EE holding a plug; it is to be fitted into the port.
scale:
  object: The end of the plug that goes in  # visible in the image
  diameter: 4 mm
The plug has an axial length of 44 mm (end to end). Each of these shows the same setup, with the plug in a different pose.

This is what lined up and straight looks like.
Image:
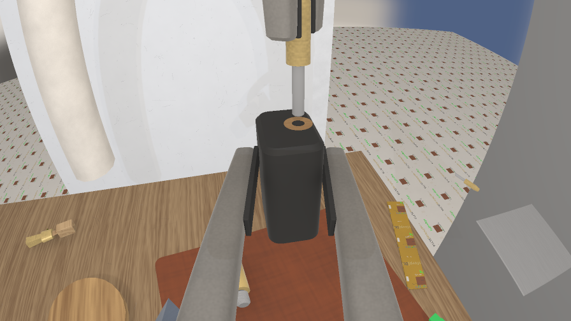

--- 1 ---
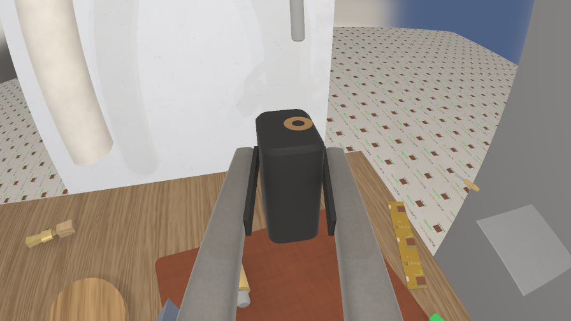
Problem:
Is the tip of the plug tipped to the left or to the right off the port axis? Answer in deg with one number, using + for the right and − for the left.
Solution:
2
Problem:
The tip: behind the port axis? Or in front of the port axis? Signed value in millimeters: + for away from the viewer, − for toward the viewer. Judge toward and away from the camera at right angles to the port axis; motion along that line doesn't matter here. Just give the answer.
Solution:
0
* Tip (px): [298, 40]
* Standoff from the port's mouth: 28 mm

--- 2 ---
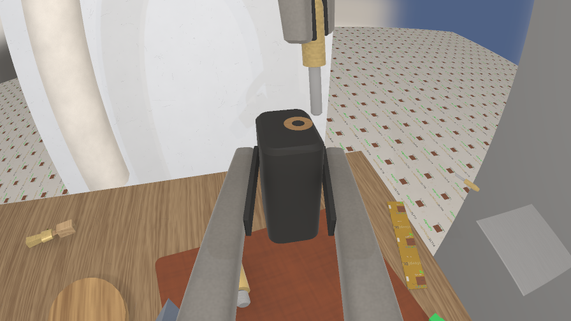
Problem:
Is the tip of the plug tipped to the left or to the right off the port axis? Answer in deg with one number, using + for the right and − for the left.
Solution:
4
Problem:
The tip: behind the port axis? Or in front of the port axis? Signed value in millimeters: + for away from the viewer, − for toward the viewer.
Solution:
5
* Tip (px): [316, 114]
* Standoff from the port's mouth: 1 mm

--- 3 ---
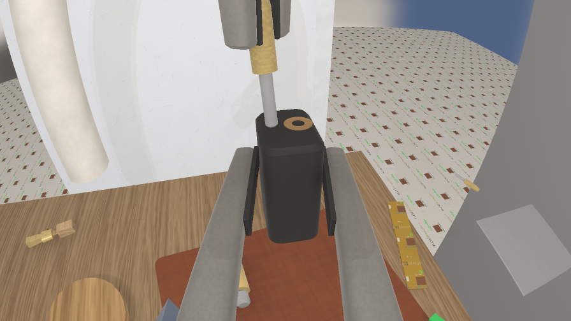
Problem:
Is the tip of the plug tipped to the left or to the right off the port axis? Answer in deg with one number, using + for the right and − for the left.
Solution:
4
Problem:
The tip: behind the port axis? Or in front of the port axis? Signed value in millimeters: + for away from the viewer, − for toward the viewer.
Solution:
-6
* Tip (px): [271, 125]
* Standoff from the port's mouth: 2 mm

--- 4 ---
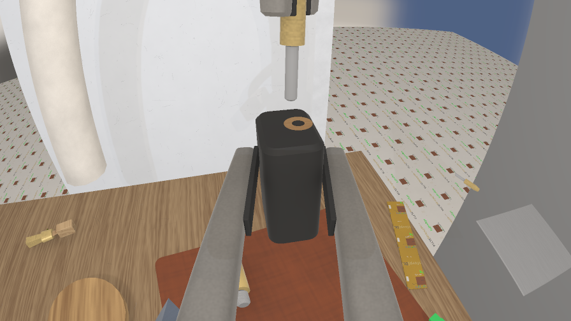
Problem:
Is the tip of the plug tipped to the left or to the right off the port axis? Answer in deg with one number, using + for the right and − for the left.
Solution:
-2
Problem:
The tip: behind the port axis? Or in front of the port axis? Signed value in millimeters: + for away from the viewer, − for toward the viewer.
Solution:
-1
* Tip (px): [290, 99]
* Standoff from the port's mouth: 9 mm

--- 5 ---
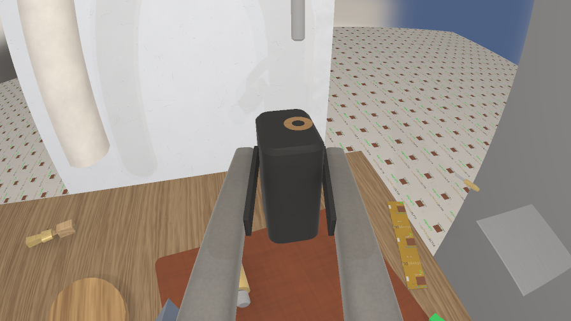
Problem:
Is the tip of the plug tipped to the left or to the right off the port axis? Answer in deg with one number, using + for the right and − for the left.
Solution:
0
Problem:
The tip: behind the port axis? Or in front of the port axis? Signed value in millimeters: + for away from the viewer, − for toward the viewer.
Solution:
0
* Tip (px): [298, 40]
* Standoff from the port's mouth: 28 mm

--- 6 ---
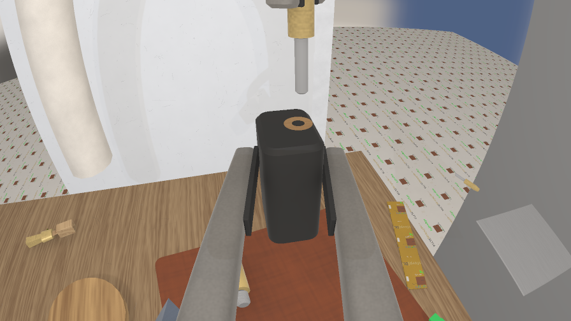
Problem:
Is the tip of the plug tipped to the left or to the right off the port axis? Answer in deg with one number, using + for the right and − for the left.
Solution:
1
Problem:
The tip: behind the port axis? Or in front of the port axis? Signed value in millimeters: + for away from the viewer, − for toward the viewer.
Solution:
-3
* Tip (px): [301, 92]
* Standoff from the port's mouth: 13 mm

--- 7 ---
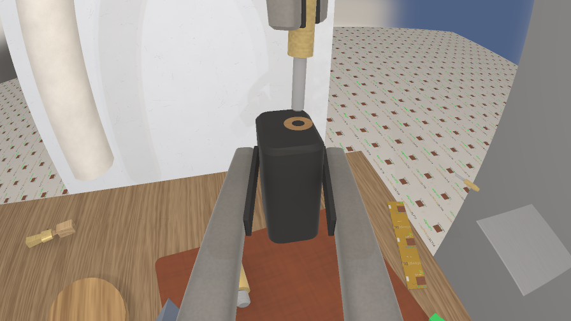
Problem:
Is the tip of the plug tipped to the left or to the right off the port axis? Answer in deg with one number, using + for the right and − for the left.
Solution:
-3
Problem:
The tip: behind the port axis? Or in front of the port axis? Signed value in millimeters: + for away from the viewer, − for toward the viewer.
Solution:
-3
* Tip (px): [297, 109]
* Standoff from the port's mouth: 7 mm
